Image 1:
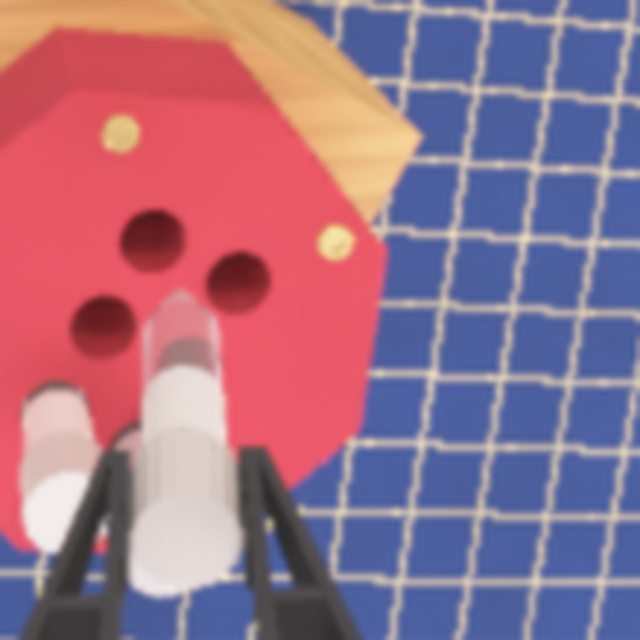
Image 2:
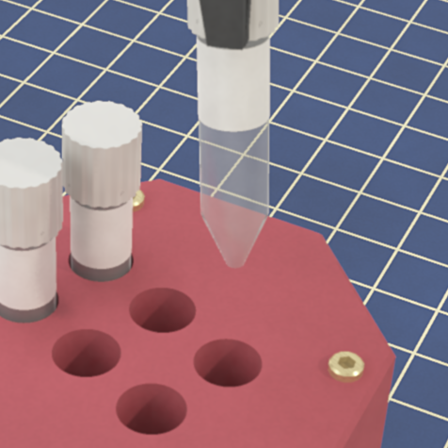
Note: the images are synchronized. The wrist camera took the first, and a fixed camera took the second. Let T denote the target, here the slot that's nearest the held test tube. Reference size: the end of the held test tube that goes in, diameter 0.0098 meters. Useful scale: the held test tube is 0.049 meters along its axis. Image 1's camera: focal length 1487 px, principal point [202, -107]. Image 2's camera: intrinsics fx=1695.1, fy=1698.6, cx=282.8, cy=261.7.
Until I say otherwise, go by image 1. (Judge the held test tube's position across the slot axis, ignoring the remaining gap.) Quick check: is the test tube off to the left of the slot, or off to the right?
It's off to the right.
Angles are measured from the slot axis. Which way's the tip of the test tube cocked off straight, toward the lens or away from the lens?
Toward
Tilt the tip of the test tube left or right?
Left
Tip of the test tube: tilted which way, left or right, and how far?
10° to the right
